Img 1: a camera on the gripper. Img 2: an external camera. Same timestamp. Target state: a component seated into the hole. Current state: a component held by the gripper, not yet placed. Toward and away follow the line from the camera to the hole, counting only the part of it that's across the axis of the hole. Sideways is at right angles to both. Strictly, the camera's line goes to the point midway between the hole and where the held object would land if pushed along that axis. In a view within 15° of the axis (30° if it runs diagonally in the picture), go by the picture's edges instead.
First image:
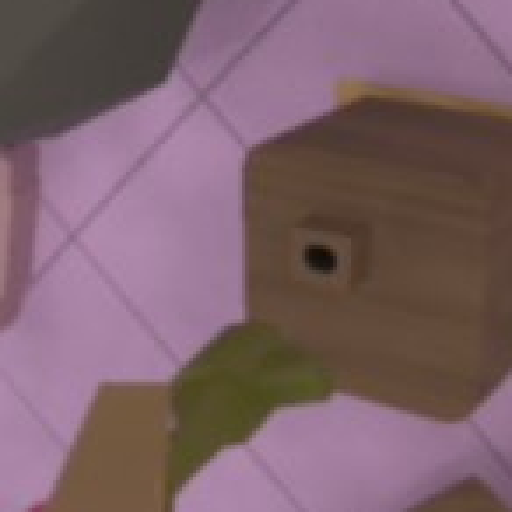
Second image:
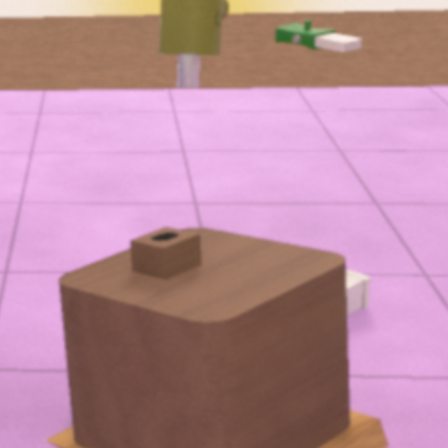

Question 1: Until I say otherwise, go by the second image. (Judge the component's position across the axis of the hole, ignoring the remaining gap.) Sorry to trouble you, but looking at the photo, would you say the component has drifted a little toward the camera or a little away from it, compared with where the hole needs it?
away
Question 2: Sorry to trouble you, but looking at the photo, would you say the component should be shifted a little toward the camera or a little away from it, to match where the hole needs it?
toward
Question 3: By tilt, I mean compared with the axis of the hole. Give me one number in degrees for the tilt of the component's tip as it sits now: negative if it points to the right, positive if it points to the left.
+6°
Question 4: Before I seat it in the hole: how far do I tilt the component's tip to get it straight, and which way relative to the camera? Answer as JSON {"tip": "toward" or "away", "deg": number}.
{"tip": "away", "deg": 8}
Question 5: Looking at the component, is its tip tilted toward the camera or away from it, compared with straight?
toward
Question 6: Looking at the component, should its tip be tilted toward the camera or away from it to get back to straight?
away
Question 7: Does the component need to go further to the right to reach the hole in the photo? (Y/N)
N
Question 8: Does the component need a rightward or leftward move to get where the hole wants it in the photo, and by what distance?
Leftward, 6.1 mm
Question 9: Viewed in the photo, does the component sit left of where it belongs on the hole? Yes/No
No
